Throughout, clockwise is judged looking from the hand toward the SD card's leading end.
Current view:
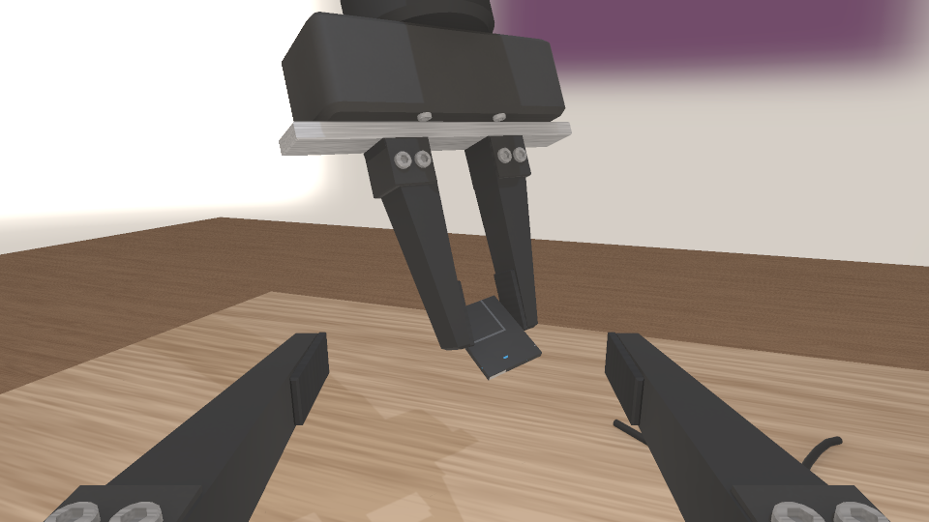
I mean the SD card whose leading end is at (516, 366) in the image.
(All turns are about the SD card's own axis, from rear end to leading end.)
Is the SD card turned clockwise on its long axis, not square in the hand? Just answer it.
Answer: Yes
